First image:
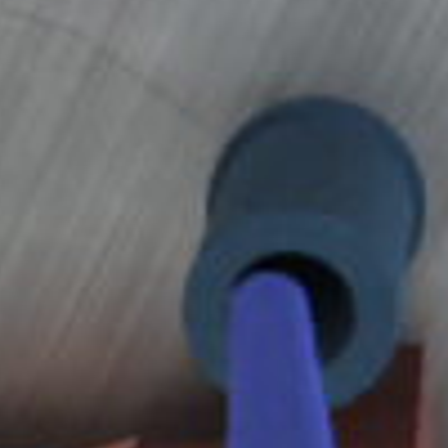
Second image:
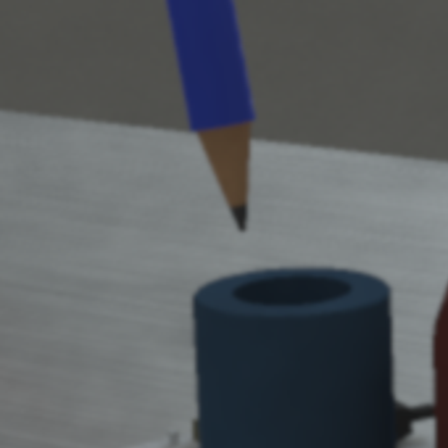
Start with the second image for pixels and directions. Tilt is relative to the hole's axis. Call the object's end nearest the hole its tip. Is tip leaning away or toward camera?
toward

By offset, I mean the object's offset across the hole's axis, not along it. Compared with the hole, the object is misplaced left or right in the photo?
Left

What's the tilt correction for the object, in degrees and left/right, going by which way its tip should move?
8° left

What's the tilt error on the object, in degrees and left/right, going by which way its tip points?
8° right

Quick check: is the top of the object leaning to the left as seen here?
Yes.
